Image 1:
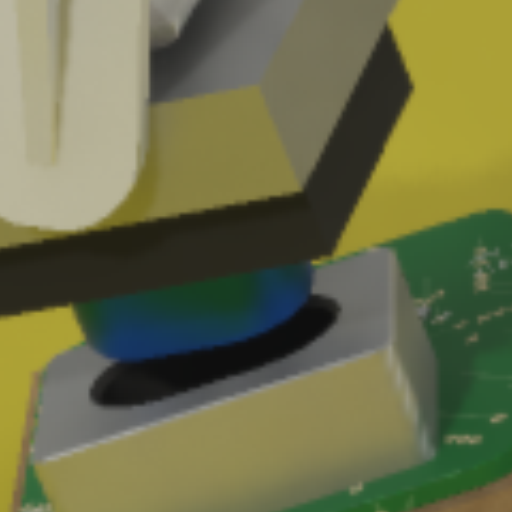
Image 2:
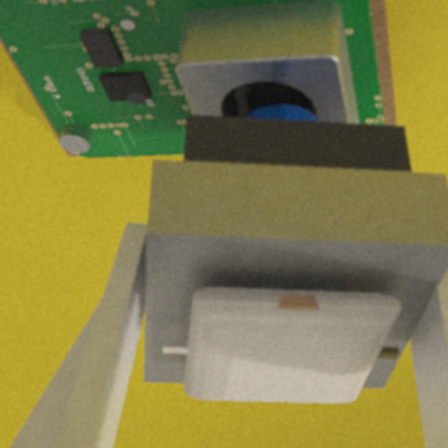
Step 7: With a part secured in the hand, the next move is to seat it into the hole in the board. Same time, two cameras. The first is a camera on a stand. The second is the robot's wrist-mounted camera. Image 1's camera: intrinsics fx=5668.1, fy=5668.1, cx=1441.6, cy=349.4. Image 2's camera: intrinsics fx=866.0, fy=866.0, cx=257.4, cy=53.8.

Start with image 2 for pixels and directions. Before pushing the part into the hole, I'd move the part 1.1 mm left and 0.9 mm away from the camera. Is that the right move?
Not yet. Swing the part's tail end 5 degrees left, pivoting on its tip. Twist it 16 degrees counterclockwise, as seen from its tail end. Then make that move, and slide it straight in.

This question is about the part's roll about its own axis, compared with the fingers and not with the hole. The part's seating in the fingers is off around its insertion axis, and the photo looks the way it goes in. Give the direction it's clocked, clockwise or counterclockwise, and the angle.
clockwise, 2°
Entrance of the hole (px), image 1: (215, 350)
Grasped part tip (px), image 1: (203, 313)
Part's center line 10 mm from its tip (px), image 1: (173, 241)
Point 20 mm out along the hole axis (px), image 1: (153, 201)
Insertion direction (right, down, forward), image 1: [0.27, 0.87, 0.41]
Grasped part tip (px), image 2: (276, 145)
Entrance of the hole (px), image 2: (272, 126)
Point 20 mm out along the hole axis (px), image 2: (265, 207)
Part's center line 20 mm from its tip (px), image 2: (279, 227)
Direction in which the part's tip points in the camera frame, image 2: [-0.02, -0.74, 0.67]
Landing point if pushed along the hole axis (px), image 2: (277, 124)
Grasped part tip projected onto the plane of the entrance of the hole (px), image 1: (219, 353)
